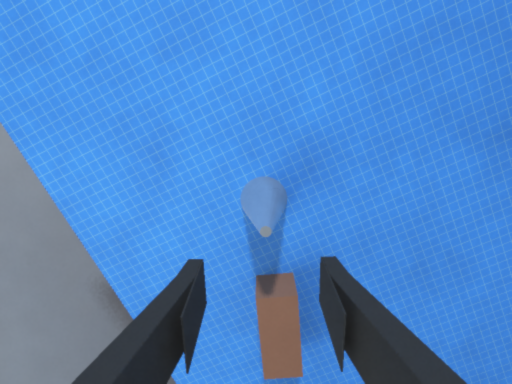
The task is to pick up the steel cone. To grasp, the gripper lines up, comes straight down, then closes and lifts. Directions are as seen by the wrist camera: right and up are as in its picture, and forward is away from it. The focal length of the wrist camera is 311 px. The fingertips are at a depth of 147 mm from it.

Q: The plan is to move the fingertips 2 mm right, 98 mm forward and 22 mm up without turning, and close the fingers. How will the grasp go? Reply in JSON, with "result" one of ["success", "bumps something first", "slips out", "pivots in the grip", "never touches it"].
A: {"result": "success"}

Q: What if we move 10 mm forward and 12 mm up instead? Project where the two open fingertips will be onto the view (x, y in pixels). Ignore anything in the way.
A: [208, 252] and [315, 250]

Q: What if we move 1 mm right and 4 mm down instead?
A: [206, 288] and [321, 286]

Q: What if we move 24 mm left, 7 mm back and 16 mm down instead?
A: [148, 320] and [268, 318]
